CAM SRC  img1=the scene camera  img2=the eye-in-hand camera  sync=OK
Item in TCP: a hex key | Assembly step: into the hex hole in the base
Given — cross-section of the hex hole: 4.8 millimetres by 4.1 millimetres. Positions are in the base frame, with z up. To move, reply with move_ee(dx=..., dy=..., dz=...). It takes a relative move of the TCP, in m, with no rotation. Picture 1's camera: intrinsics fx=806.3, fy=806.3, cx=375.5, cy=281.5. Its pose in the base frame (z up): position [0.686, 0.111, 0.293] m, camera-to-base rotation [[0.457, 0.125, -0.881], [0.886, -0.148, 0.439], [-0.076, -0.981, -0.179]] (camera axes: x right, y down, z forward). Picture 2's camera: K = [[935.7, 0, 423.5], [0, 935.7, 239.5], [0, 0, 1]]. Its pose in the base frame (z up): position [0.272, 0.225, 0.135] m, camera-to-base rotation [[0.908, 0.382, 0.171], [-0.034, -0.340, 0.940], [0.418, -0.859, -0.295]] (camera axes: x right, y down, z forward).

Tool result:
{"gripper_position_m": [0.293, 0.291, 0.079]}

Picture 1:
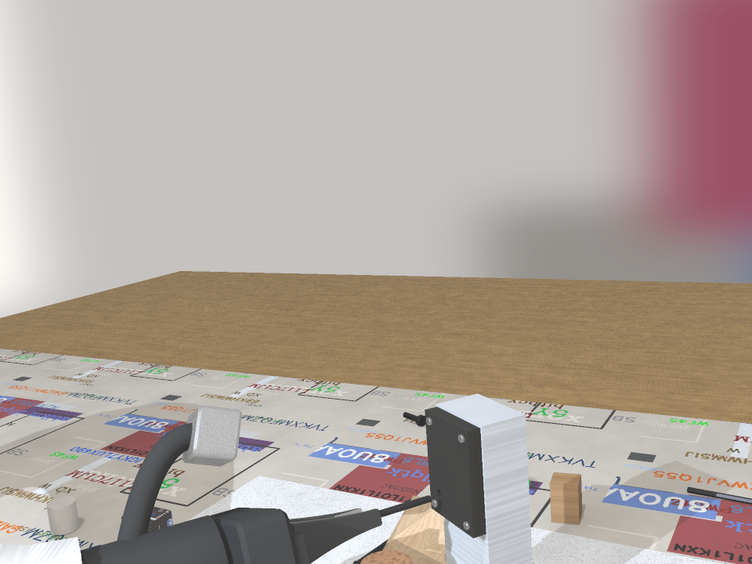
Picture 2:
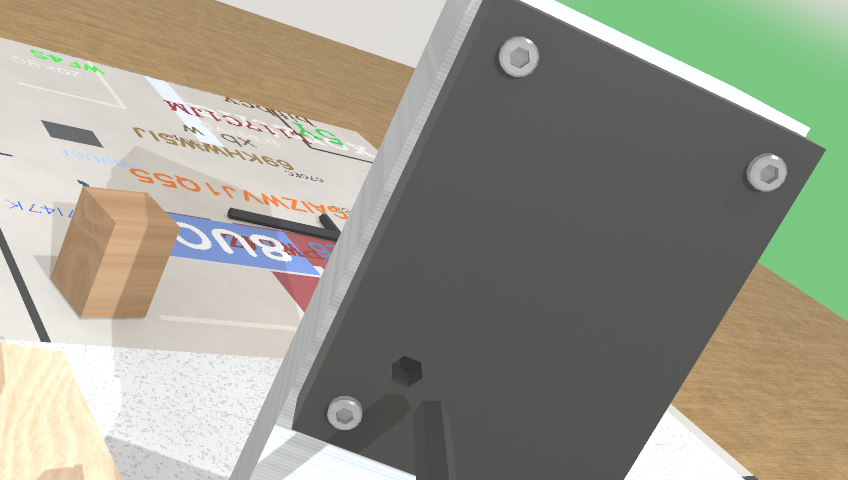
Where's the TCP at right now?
[0.293, 0.291, 0.079]

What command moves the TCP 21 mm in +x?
move_ee(dx=0.021, dy=0.000, dz=0.000)
